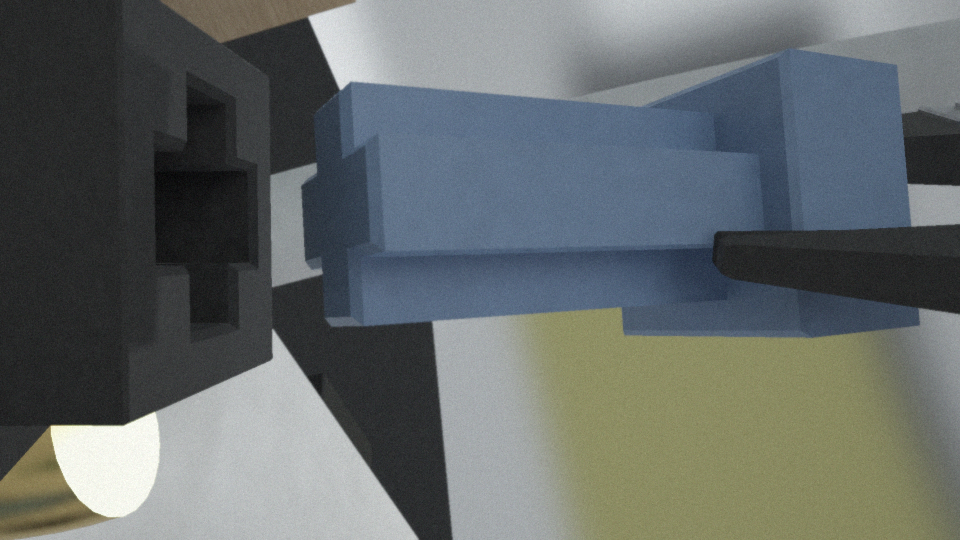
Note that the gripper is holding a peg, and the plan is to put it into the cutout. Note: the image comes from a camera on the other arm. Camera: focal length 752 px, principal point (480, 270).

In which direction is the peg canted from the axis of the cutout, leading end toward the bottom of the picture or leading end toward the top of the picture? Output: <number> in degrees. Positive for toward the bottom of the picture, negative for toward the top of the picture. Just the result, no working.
-1

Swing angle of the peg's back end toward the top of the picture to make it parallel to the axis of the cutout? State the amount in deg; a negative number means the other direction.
+1

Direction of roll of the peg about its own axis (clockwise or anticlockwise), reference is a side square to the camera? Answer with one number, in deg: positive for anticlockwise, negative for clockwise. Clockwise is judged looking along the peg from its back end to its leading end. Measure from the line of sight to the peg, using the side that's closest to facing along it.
-8

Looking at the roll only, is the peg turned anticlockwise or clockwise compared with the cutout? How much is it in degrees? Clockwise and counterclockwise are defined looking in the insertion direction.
Clockwise, 5 deg

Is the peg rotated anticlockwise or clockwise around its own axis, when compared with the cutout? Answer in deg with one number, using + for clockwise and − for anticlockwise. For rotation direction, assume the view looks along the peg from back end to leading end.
+5

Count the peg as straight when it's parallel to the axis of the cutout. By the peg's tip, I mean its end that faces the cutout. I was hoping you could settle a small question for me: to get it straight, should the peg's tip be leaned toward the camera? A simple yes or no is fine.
No

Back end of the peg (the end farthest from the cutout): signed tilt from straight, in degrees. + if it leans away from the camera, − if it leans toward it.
31°

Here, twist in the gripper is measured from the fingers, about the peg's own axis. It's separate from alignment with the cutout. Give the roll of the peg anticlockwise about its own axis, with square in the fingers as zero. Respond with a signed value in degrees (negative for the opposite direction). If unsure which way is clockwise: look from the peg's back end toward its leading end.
-26
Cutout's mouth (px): (214, 211)
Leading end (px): (331, 210)
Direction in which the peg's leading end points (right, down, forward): [-0.88, 0.03, -0.47]
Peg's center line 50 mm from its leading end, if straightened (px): (764, 206)
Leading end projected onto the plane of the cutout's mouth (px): (214, 211)
